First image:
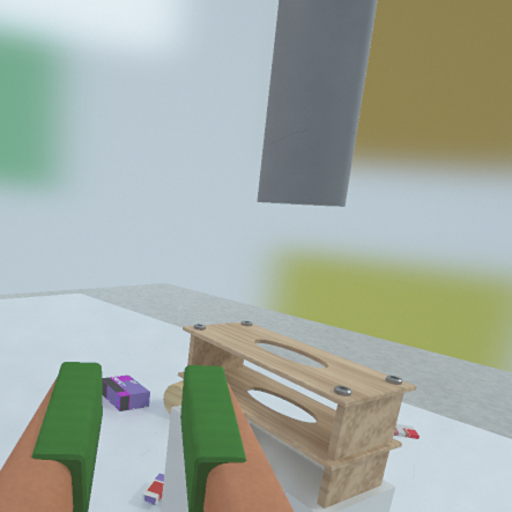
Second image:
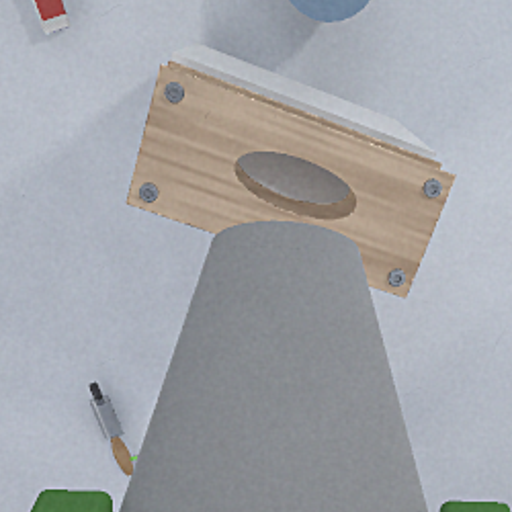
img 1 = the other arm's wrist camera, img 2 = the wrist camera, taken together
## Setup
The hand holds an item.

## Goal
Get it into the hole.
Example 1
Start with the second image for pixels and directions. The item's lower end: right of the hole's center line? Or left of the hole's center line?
Left

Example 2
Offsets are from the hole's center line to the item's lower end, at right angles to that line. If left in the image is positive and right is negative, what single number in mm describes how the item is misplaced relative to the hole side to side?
+4 mm

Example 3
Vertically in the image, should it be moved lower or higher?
Higher

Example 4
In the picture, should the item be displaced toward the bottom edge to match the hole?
No

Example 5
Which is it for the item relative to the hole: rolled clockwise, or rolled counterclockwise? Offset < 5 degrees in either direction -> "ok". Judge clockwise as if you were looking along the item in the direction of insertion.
Counterclockwise

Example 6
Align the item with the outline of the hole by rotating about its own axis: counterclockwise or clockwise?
Clockwise

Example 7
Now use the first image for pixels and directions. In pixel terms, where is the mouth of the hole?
[288, 352]

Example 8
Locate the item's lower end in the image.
[298, 204]

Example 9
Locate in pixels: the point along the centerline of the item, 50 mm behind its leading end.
[318, 50]

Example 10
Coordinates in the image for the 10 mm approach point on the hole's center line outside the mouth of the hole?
[293, 328]

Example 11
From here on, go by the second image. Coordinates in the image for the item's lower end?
[285, 249]

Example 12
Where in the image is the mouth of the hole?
[296, 186]

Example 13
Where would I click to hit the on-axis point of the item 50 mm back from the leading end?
[283, 321]

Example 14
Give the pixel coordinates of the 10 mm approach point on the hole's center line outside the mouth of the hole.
[297, 192]

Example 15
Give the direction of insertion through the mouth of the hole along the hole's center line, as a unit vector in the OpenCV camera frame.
[-0.06, -0.46, 0.88]

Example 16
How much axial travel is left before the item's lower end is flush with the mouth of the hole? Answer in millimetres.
57 mm

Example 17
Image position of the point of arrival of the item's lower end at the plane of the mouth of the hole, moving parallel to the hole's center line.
[281, 200]

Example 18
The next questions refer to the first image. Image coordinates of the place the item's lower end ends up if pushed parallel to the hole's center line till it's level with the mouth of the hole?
[274, 351]

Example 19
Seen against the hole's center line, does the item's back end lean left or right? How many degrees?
Left, 2 degrees

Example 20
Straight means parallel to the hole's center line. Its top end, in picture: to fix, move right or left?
right
